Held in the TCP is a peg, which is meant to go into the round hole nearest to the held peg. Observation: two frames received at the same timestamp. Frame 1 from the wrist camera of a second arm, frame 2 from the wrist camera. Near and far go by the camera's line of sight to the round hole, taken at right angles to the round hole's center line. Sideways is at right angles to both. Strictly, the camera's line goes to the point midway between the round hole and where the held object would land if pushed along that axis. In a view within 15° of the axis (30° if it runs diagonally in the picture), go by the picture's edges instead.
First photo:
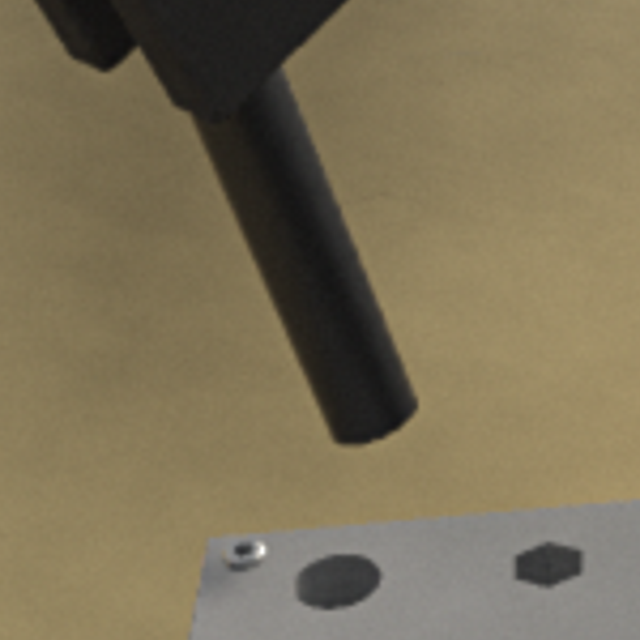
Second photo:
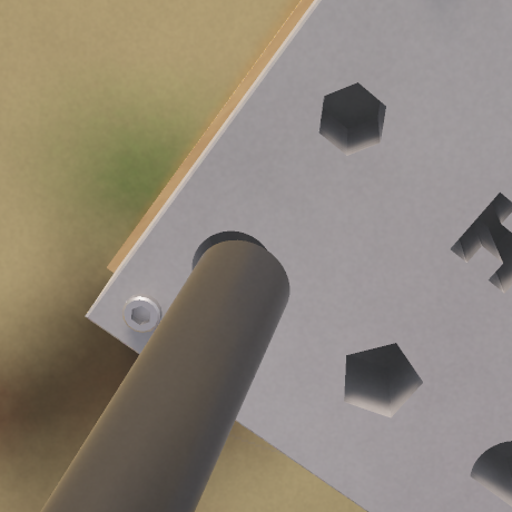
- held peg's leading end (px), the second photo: [242, 284]
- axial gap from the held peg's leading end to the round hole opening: 22 mm
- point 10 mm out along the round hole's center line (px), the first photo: [326, 514]

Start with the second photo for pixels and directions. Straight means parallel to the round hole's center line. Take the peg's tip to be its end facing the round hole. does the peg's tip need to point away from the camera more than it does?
yes

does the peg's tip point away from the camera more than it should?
no

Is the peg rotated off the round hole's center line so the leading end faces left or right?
right

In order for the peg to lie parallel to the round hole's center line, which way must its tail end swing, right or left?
right
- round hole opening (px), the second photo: [233, 271]
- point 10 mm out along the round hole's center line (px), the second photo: [224, 297]

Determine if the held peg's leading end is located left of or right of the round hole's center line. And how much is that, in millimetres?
1 mm right
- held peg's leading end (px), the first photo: [373, 417]
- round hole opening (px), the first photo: [336, 581]
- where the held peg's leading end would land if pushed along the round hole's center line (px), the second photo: [260, 227]
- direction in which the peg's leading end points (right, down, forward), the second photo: [0.15, -0.58, 0.80]
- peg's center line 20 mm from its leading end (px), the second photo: [186, 388]

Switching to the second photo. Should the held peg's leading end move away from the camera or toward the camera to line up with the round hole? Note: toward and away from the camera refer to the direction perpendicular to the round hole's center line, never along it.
away

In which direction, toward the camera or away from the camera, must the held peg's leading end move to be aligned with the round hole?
away
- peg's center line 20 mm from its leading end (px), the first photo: [309, 266]
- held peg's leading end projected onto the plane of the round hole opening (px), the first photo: [394, 572]

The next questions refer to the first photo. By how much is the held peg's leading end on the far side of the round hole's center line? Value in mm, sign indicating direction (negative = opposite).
0
